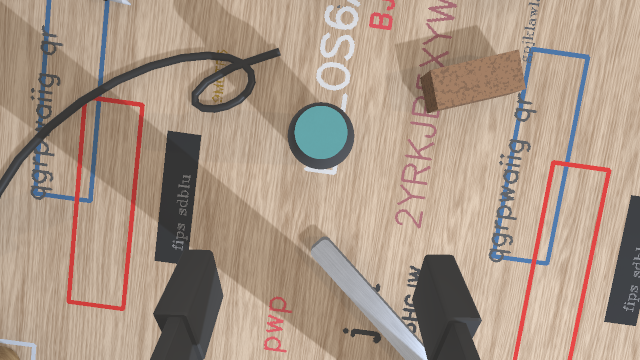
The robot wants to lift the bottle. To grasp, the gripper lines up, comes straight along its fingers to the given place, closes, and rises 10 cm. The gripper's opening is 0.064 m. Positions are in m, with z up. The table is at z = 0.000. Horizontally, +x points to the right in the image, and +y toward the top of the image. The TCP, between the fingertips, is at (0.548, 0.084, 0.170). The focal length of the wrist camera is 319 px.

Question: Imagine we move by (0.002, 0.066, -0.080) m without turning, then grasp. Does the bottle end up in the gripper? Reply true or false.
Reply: true

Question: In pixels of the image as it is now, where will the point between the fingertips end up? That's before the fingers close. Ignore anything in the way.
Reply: (323, 106)
